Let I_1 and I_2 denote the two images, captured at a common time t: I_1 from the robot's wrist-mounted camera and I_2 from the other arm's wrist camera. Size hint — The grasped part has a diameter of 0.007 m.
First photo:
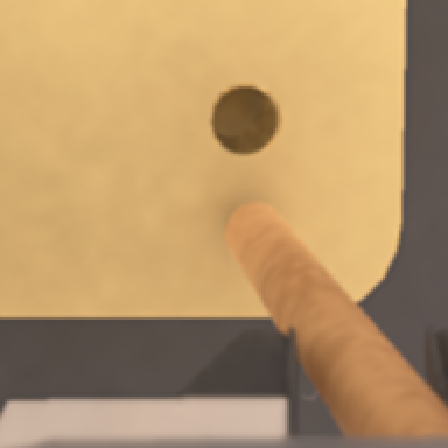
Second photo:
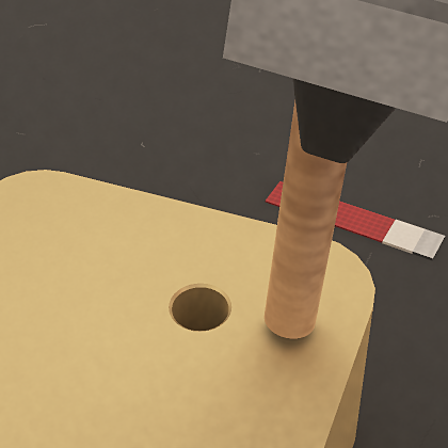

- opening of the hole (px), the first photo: (245, 120)
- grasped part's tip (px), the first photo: (254, 232)
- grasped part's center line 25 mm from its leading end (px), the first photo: (304, 299)
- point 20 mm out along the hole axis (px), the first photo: (264, 140)
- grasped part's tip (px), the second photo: (289, 319)
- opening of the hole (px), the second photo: (200, 306)
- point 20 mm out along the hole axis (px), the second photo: (194, 204)
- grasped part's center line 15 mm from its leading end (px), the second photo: (303, 238)
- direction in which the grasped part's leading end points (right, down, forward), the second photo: [0.01, 0.79, 0.62]
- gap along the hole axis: 1.0 mm
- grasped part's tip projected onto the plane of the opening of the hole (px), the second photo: (289, 324)
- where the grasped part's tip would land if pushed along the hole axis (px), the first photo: (253, 230)

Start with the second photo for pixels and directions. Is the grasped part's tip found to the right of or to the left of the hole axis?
right

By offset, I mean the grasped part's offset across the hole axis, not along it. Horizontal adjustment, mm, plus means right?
-12.4 mm

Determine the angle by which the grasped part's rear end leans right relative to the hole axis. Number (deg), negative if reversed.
5

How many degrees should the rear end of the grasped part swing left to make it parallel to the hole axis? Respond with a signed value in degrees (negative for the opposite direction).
5

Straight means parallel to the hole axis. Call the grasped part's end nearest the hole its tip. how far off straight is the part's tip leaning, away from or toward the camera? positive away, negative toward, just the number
-4°

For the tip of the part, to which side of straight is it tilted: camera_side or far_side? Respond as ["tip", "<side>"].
["tip", "camera_side"]

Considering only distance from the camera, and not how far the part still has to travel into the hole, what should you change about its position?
Move it farther from the camera
